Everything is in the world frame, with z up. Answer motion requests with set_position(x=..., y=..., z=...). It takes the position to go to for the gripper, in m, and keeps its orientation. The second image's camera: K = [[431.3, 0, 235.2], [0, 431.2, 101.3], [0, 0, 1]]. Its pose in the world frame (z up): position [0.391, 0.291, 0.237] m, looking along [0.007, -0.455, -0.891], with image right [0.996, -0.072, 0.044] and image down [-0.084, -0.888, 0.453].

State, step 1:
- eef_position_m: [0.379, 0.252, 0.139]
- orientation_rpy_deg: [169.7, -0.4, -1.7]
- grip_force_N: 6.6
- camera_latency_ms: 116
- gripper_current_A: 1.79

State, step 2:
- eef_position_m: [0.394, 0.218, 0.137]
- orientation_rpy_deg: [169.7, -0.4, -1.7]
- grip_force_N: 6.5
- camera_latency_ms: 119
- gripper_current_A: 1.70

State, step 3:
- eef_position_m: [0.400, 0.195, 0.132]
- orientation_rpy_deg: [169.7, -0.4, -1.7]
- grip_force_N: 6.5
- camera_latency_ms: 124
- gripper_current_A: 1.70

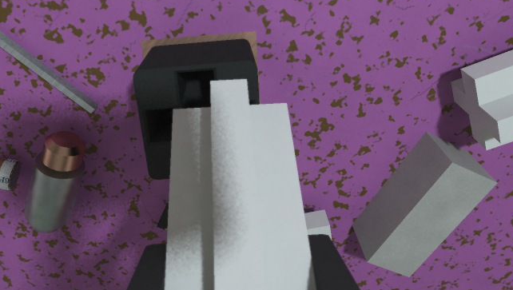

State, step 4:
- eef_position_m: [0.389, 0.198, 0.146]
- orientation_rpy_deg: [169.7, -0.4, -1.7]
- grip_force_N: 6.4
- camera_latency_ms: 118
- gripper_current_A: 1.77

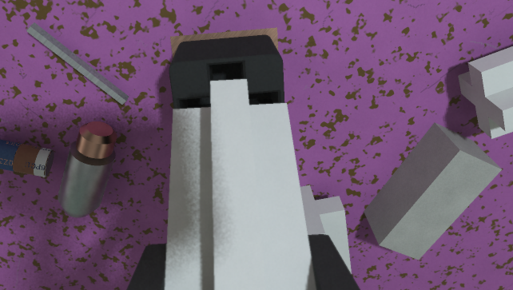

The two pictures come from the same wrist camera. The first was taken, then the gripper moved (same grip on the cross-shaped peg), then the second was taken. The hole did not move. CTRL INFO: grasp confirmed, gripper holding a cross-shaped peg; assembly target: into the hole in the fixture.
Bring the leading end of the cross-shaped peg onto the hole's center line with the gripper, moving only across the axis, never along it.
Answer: set_position(x=0.389, y=0.190, z=0.147)

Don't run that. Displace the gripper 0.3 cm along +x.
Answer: set_position(x=0.392, y=0.198, z=0.146)
